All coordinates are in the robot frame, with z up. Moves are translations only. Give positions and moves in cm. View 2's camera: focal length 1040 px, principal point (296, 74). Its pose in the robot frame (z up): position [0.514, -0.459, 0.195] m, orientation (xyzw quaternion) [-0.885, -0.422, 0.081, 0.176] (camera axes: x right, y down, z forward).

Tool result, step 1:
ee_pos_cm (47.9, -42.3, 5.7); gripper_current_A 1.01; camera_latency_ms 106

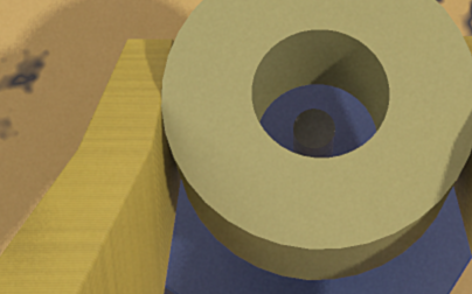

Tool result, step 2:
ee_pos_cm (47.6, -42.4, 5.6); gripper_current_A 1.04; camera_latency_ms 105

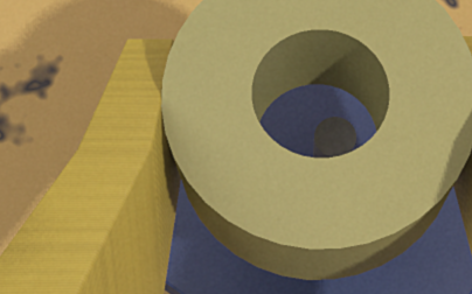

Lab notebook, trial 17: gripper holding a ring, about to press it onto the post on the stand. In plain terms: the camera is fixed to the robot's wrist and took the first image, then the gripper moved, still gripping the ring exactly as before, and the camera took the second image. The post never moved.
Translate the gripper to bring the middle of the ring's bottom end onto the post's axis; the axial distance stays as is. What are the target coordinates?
(47.7, -42.1, 5.6)
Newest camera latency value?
105 ms
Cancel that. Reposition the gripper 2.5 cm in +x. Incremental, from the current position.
(2.5, 0.0, 0.0)
